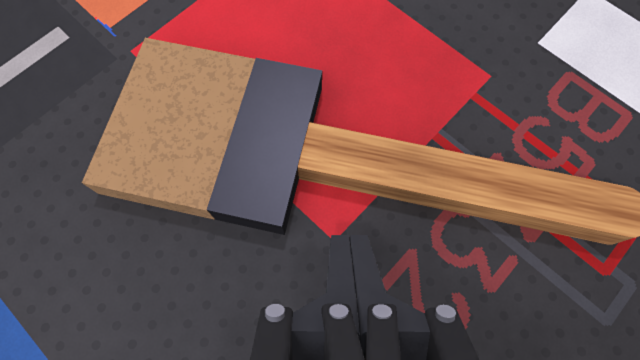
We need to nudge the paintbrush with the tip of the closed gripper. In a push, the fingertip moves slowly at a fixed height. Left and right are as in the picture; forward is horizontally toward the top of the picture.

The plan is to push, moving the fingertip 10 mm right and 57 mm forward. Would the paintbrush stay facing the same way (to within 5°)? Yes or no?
No
